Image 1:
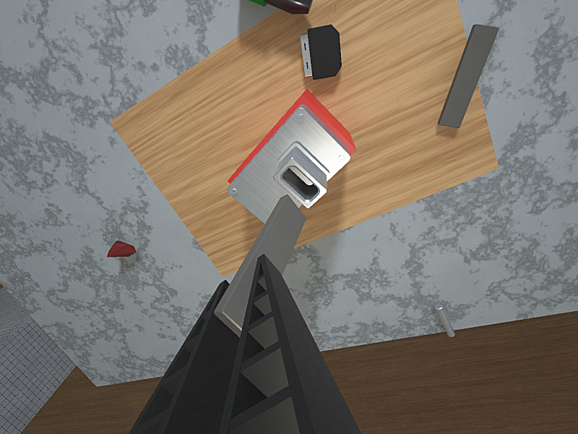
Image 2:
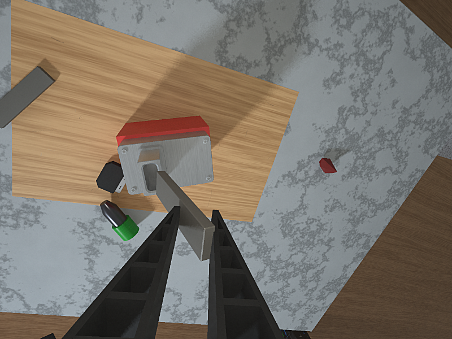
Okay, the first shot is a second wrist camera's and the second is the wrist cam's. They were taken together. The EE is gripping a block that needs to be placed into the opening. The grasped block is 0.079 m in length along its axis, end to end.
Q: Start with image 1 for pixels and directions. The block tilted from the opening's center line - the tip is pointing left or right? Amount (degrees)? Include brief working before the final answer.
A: Tip at [293, 207]
50 mm back along its center line: [261, 271]
If it were straight, that would be at [283, 256]
The difference has a component of 19.1 px left
At about 2.27 px/mm, that's 19.1 / 2.27 = 8.4 mm
Its tail end leans asin(8.4 / 50) = 10° that way, so its tip points right
Final answer: Right, 10°
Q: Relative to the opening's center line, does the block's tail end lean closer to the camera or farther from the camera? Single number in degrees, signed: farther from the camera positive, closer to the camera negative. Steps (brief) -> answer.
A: Tip at [293, 207]
50 mm back along its center line: [261, 271]
If it were straight, that would be at [283, 256]
The difference has a component of 21.6 px farther from the camera
At about 1.85 px/mm, that's 21.6 / 1.85 = 11.7 mm
Its tail end leans asin(11.7 / 50) = 14° that way, so its tip points closer to the camera
Final answer: 14
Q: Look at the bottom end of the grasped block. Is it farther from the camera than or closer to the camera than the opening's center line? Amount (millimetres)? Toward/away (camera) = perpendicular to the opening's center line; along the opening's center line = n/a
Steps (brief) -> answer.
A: Image 1: tip at [293, 207], opening at [300, 184]
Image 2: tip at [160, 182], opening at [152, 178]
Let g be the gap along the axis, d the offset away from image 1's camera, and s the offset to the right in image 1
s ≈ -1.1 mm
In image 1 it looks 13.9 mm out along the axis: 0.35 g + 0.94 d + 0.01 s = 13.9
In image 2 it looks 2.7 mm out along the axis: 0.41 g - 0.67 d - 0.62 s = 2.7
Solving: g = 18.1 mm, d = 8.1 mm
Final answer: Farther, 8.1 mm
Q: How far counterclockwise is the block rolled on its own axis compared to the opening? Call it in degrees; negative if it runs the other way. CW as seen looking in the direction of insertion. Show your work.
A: Across its tip, its midline runs from [284, 196] to [302, 219]
Matched to the opening, that would run from [282, 197] to [304, 217]
So it's rolled about 12° clockwise
Final answer: -12
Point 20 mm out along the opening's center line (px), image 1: [297, 196]
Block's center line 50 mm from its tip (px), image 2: [185, 215]
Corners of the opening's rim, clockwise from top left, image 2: [142, 165], [156, 163], [161, 190], [147, 192]
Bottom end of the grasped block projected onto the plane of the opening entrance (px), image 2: [160, 173]
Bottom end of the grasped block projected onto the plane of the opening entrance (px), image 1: [296, 195]
